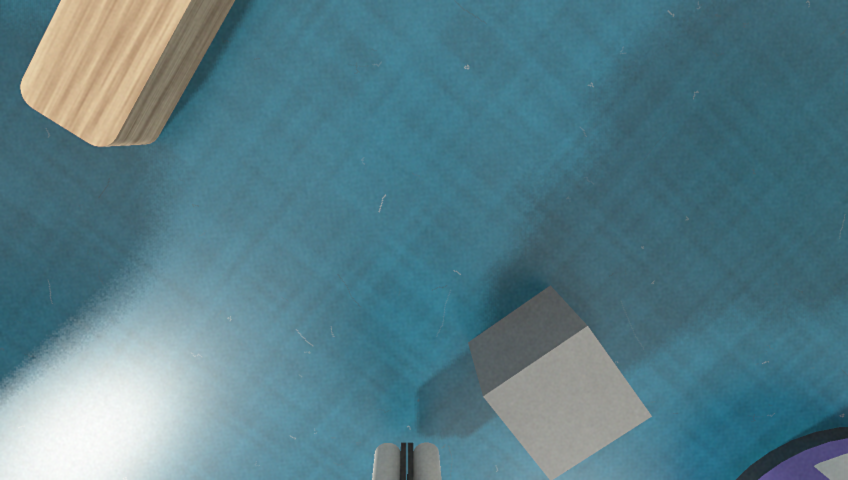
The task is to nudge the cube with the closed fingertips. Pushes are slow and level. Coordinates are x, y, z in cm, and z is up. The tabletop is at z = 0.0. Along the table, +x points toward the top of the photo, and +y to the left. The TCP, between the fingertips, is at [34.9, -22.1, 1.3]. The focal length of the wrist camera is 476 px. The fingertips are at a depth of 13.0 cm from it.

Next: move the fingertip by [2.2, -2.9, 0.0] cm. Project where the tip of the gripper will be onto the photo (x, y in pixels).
[515, 397]

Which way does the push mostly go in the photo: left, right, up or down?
right

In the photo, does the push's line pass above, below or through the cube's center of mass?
Through it

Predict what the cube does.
It slides along with almost no turn.
